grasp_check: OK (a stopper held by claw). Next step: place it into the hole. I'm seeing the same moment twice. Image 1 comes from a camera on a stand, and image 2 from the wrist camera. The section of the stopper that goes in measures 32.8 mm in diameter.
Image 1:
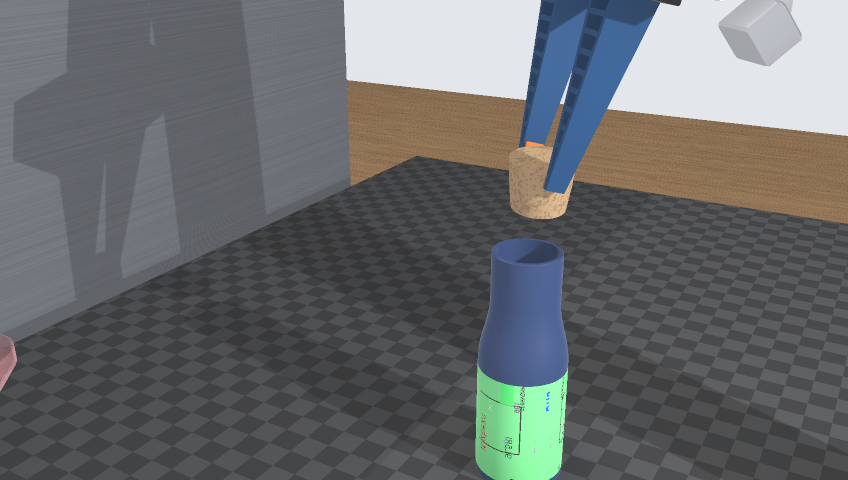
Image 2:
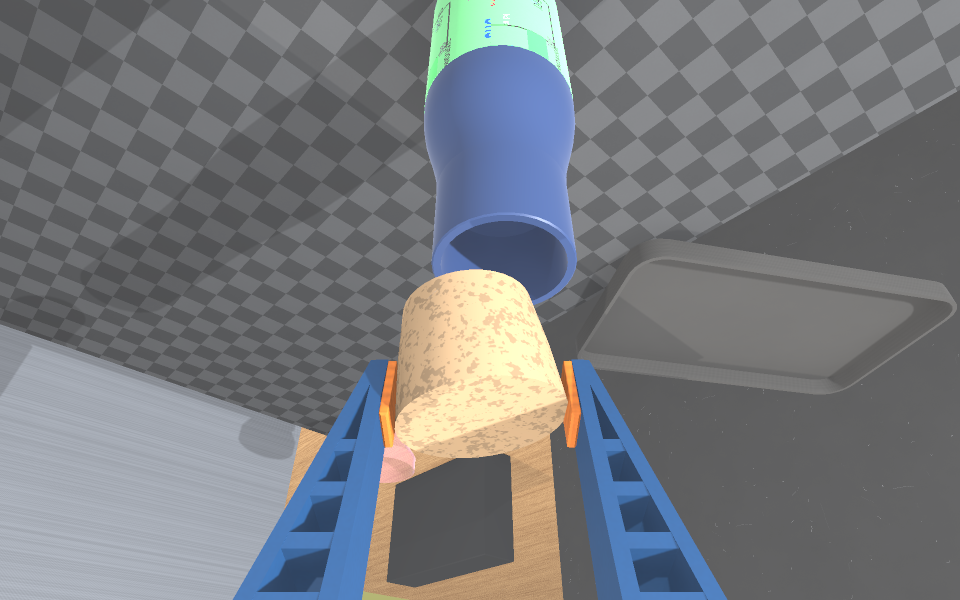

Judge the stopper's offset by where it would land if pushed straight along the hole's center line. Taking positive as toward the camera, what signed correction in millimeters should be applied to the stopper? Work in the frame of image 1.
+11.6 mm
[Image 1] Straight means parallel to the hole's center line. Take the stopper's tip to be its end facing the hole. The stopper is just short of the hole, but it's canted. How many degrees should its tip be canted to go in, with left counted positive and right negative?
-3°
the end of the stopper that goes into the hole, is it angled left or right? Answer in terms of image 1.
left
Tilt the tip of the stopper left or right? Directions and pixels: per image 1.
Right
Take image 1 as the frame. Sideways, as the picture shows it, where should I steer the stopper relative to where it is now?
Further left
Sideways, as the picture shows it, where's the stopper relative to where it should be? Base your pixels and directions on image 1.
Too far right
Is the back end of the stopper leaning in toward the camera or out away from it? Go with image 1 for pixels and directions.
toward
